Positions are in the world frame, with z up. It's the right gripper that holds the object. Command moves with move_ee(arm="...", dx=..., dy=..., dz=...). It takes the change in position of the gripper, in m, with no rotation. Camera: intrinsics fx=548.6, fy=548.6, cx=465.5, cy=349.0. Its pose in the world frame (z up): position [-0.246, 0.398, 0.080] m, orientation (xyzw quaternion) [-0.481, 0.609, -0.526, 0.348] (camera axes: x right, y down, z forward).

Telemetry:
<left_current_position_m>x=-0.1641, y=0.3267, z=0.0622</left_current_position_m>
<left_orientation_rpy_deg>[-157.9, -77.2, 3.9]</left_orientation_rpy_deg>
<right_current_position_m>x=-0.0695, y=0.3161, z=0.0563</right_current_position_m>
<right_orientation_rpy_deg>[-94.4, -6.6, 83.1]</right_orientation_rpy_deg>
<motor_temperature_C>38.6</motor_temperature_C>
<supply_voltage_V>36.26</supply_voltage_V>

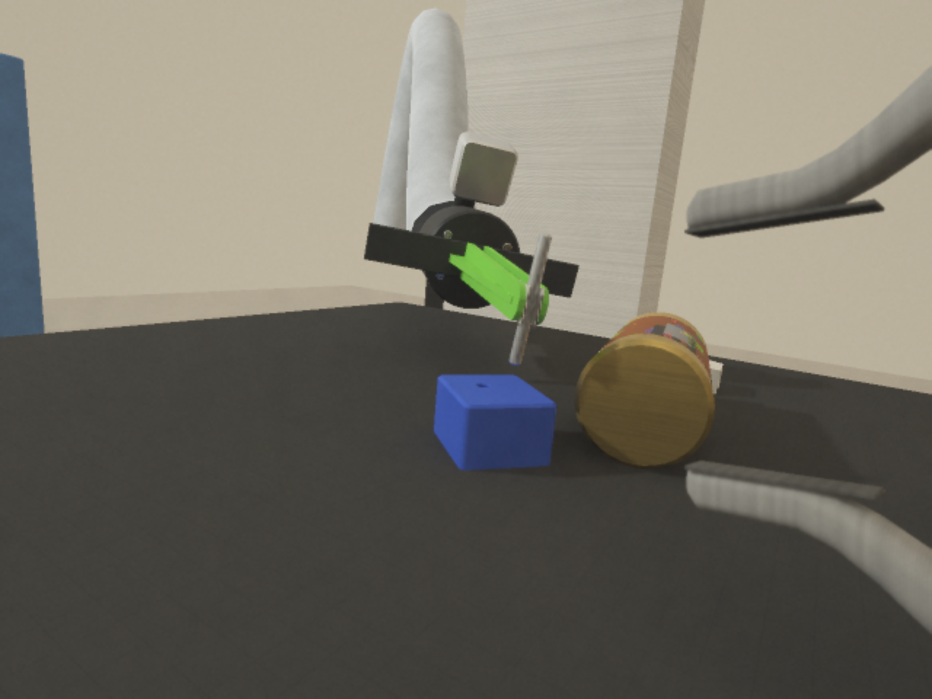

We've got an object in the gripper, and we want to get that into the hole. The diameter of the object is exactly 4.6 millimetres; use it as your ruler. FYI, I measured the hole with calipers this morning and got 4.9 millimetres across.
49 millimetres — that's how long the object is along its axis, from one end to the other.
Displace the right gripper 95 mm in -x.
move_ee(arm="right", dx=-0.0950, dy=0.0000, dz=0.0000)
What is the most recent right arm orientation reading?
[-94.4, -6.6, 83.1]
